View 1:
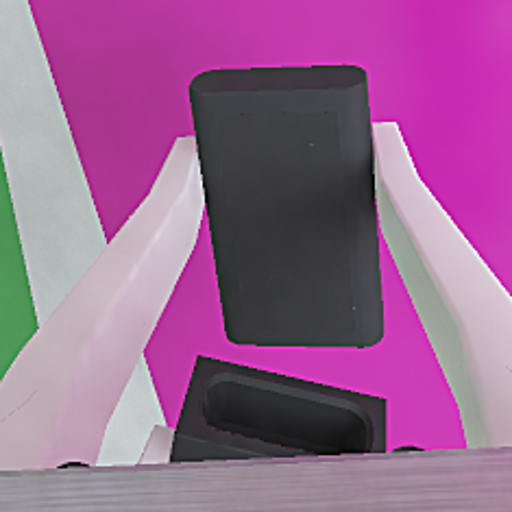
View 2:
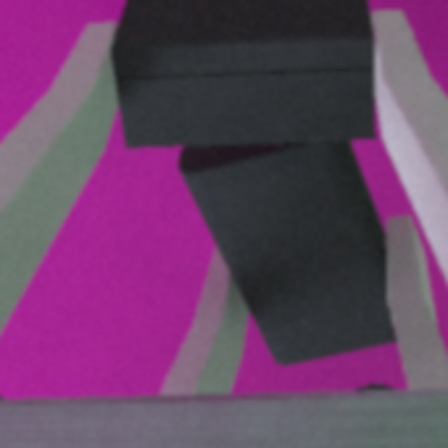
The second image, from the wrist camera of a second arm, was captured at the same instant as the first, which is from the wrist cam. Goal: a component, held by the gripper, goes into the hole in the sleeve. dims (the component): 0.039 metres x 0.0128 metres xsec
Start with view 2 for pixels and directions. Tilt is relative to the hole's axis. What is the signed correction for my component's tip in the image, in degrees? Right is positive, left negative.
15°
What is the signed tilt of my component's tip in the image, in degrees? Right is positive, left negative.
-15°
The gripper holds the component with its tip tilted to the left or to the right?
The tip is tilted to the left.
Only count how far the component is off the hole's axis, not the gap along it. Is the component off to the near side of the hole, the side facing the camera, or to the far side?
far
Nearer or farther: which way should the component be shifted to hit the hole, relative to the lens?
Nearer
